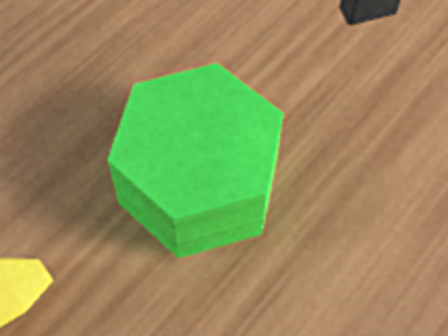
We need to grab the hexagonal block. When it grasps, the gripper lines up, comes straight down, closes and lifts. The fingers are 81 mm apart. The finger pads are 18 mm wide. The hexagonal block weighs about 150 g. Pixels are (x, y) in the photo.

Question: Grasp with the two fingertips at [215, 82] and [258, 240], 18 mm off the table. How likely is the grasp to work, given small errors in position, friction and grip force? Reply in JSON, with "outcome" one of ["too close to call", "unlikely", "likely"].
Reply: {"outcome": "likely"}
